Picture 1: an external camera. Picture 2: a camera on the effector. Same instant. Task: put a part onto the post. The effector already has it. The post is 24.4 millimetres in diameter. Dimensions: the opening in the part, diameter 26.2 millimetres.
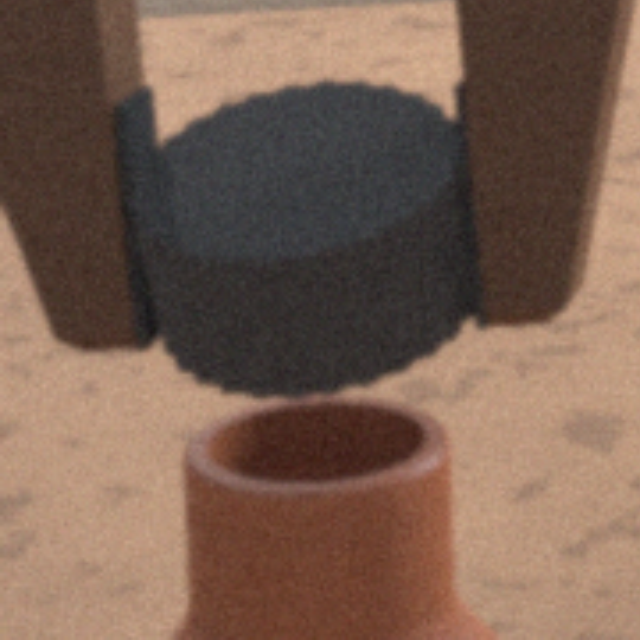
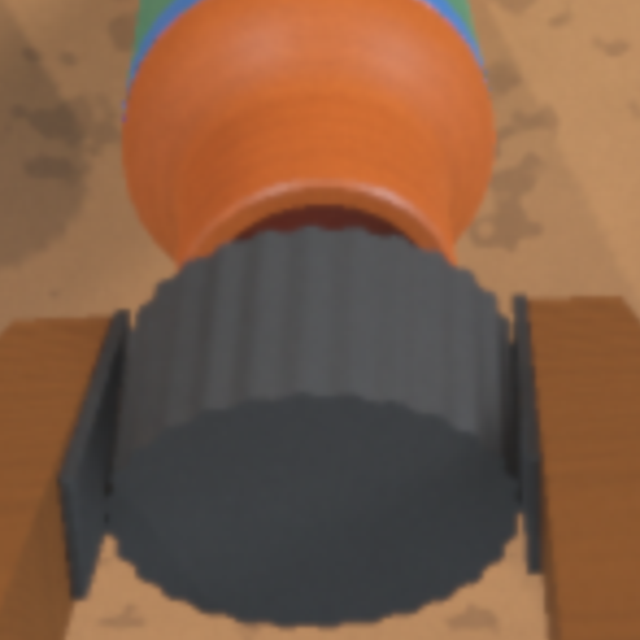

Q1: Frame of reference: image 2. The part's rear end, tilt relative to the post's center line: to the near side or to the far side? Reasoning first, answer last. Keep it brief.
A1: If it were straight, the part would be seen about 37° from end-on
It's seen about 52° from end-on
Its rear end leans 52 - 37 = 15° to the far side, so its leading end points to the near side
Answer: Far side
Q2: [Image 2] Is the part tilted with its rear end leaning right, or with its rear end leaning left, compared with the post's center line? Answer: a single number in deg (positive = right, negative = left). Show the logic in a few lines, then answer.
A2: Leading end at (323, 355)
10 mm back along its center line: (318, 462)
If it were straight, that would be at (327, 437)
The difference has a component of 10.6 px left
At about 13.68 px/mm, that's 10.6 / 13.68 = 0.8 mm
Its rear end leans asin(0.8 / 10) = 5° that way, so its leading end points right
Answer: -5
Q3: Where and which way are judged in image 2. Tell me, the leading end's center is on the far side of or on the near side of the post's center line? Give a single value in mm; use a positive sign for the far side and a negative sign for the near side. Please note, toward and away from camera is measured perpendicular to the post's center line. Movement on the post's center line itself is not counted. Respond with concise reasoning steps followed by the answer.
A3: Image 2: leading end at (323, 355), post at (319, 303)
Image 1: leading end at (324, 303), post at (317, 442)
Let g be the gap along the axis, d the offset away from image 2's camera, and s the offset to the right in image 2
s ≈ 0.2 mm
In image 2 it looks 4.0 mm out along the axis: 0.57 g + 0.82 d = 4.0
In image 1 it looks 12.7 mm out along the axis: 0.93 g - 0.36 d - 0.09 s = 12.7
Solving: g = 12.3 mm, d = -3.6 mm
Answer: -3.6
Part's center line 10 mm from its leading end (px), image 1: (306, 213)
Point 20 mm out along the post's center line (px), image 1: (310, 236)
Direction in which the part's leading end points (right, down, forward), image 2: [-0.08, -0.65, 0.76]
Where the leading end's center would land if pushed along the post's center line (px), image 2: (319, 267)
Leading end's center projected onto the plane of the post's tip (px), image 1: (328, 427)
